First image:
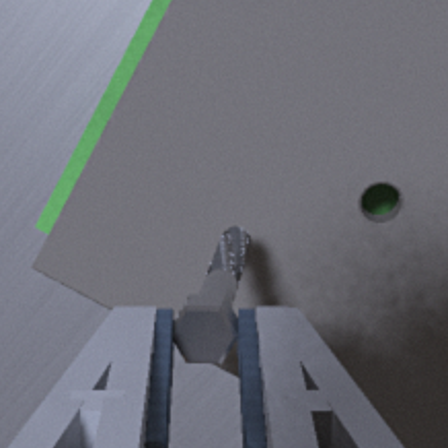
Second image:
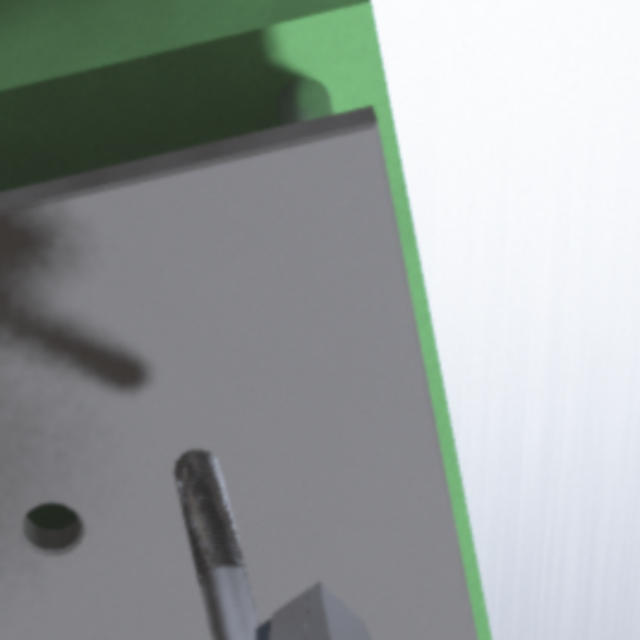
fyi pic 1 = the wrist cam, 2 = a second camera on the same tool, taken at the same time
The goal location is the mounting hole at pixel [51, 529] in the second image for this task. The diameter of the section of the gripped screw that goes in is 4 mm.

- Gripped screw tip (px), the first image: [236, 240]
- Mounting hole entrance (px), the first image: [381, 204]
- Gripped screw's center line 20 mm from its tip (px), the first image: [217, 293]
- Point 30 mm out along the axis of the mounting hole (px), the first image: [404, 288]
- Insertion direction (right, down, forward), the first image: [0.07, -0.43, 0.90]
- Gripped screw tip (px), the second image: [195, 467]
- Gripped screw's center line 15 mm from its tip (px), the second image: [220, 569]
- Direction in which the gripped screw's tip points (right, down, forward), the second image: [-0.15, -0.55, 0.82]
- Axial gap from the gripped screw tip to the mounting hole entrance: 11.3 mm
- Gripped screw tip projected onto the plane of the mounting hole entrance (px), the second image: [190, 398]
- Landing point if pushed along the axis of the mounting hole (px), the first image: [238, 212]

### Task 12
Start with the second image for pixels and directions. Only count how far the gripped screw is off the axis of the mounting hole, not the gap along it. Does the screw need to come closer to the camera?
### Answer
No.

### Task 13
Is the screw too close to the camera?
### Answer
Yes.

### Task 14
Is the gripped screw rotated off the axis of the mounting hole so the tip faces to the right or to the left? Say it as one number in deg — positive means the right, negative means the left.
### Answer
-5

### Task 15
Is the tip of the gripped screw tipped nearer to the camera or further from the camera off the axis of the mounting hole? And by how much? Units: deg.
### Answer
1° further

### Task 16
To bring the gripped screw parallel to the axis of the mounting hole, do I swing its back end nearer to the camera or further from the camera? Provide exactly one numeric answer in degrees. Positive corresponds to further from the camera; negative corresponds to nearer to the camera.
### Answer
1
